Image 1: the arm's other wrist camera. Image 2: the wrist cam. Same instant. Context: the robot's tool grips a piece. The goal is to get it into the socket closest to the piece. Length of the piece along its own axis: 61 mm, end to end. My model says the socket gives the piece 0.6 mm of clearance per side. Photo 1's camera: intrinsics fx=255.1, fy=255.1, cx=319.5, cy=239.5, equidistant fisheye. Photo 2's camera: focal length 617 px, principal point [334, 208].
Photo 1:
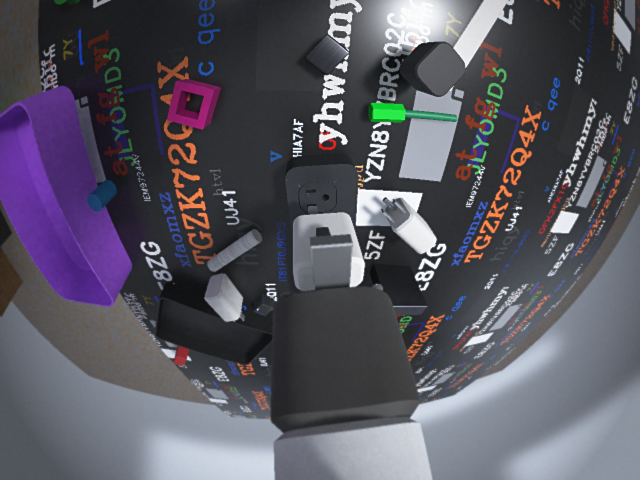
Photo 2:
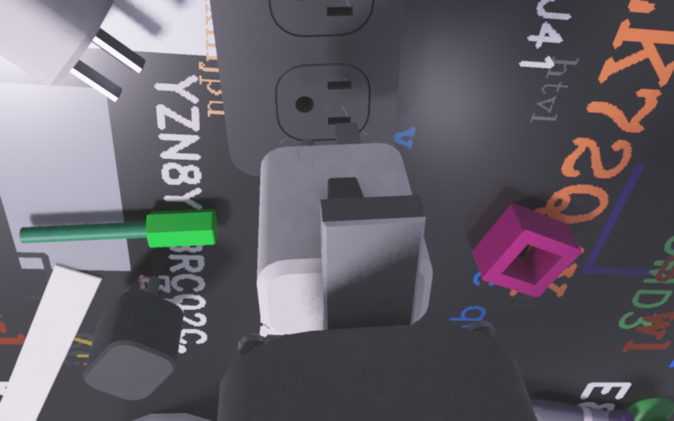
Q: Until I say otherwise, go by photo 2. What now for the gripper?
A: It's lined up and straight, so guide it straight in.
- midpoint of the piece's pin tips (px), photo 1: [320, 213]
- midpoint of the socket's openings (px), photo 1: [317, 198]
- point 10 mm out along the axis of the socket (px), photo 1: [318, 204]
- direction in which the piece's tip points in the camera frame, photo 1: [-0.08, -0.63, 0.78]
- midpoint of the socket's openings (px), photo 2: [323, 103]
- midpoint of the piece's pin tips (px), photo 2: [327, 144]
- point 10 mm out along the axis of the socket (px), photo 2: [325, 120]
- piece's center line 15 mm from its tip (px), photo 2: [331, 175]
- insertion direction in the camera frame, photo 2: [-0.07, -0.63, 0.77]
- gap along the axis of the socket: 22.8 mm
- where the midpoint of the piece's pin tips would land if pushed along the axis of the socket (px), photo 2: [323, 104]
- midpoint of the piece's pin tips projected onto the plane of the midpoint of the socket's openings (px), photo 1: [318, 197]
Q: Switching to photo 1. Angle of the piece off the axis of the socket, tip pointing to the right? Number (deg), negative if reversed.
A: 0
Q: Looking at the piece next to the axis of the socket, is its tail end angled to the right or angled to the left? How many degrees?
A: 0°
